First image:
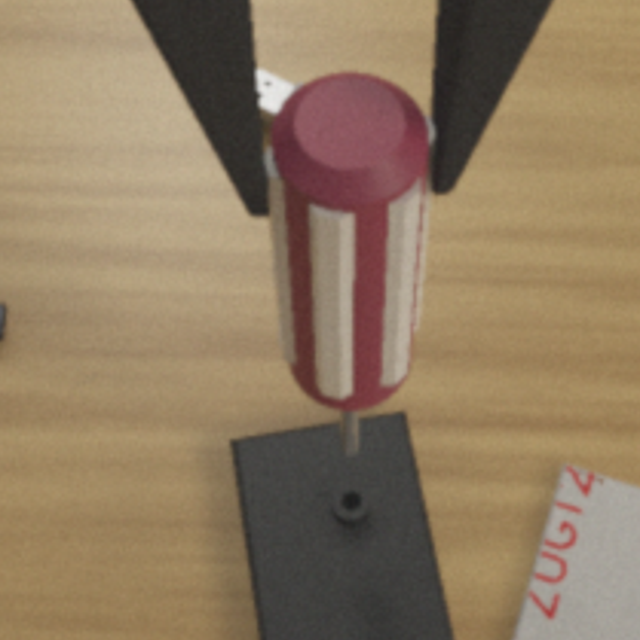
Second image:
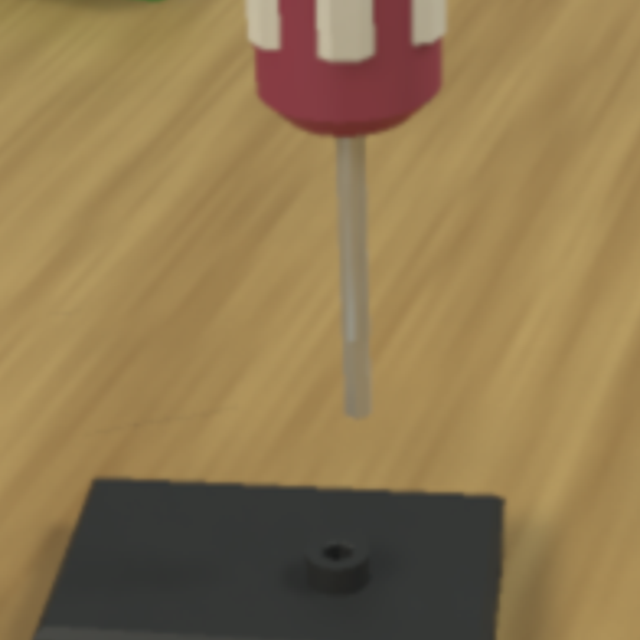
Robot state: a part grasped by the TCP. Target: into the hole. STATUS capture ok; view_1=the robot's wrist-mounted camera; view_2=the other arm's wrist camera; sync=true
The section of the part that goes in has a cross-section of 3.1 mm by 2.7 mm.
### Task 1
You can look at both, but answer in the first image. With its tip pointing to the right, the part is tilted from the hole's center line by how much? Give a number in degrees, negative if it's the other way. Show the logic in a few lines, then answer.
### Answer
Tip at x=349, y=448
50 mm back along its center line: x=349, y=324
If it were straight, that would be at x=349, y=324
The difference has a component of 0.0 px to the left
At about 6.68 px/mm, that's 0.0 / 6.68 = 0.0 mm
Its back end leans asin(0.0 / 50) = 0° that way
=> 0

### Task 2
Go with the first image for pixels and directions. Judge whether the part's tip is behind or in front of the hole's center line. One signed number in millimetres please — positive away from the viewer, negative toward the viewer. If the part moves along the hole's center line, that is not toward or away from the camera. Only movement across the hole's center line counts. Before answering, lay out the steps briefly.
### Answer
The first image: tip at x=349, y=448, hole at x=351, y=500
The second image: tip at x=358, y=413, hole at x=337, y=550
Let g be the gap along the axis, d the offset away from the first image's camera, and s the offset to the right in the first image
s ≈ -0.3 mm
In the first image it looks 9.1 mm out along the axis: 0.34 g + 0.94 d = 9.1
In the second image it looks 15.3 mm out along the axis: 0.83 g - 0.17 d - 0.53 s = 15.3
Solving: g = 18.8 mm, d = 2.9 mm
=> 2.9

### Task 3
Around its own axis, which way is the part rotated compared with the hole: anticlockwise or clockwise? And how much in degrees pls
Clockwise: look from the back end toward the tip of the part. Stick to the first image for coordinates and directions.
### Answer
Can't tell exactly from this view: probably between 20° clockwise and 23° anticlockwise. A closer look or another angle would help.
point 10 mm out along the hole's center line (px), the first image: x=351, y=481
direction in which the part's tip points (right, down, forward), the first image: [0.00, 0.52, 0.85]
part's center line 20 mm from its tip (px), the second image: x=353, y=253
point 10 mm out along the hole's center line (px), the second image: x=334, y=478
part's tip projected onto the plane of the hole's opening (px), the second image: x=362, y=553
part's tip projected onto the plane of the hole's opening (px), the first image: x=349, y=486
